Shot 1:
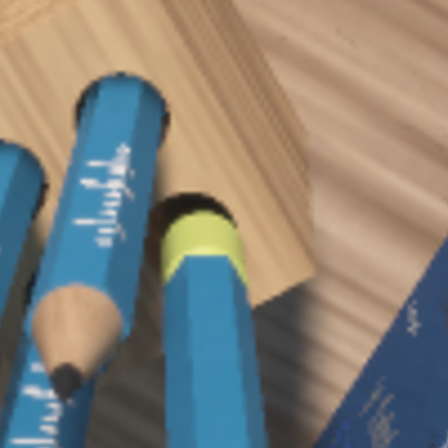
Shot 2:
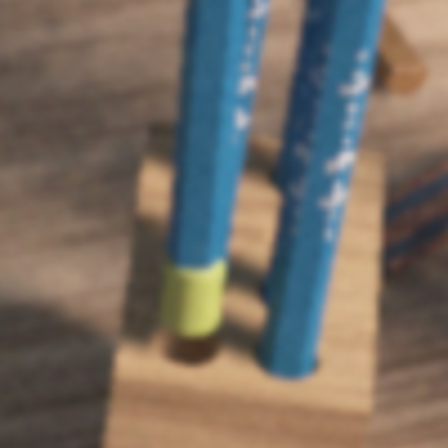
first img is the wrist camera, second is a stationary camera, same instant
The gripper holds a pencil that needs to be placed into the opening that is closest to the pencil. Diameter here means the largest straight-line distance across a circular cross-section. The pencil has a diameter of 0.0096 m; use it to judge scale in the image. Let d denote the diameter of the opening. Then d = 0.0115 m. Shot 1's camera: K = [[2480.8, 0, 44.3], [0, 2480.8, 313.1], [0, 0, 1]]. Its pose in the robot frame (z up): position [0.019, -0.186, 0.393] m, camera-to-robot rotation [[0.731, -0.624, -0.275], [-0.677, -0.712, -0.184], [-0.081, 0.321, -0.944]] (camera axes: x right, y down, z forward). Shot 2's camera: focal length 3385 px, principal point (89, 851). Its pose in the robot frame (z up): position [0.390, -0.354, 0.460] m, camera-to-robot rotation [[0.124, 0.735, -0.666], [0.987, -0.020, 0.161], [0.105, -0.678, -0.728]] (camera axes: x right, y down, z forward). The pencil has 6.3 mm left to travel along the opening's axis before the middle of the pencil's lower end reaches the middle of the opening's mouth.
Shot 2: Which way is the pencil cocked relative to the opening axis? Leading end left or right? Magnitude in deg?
Right, 3 degrees
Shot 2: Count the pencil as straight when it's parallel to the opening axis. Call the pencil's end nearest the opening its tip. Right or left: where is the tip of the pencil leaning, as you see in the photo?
right
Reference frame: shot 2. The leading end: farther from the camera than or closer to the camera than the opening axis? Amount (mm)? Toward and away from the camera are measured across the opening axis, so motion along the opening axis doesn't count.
Closer, 2 mm
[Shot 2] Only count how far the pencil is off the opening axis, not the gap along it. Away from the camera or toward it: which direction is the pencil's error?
Toward the camera.
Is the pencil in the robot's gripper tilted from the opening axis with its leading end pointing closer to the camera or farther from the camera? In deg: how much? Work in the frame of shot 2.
Farther, 1 degree
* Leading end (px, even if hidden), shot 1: (202, 248)
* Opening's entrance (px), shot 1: (190, 238)
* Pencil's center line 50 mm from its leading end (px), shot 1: (215, 419)
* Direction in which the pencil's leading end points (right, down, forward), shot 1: [0.03, -0.36, 0.93]
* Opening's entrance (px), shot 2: (186, 345)
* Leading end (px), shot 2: (189, 321)
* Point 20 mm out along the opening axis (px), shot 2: (202, 247)
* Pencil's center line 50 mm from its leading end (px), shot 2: (211, 65)
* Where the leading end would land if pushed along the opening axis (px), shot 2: (184, 351)
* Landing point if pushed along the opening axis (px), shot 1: (203, 233)
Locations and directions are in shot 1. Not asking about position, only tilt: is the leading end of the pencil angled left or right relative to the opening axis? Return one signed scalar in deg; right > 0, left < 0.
-3
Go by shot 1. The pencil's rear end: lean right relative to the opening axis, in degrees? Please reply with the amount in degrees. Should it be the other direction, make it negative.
+3
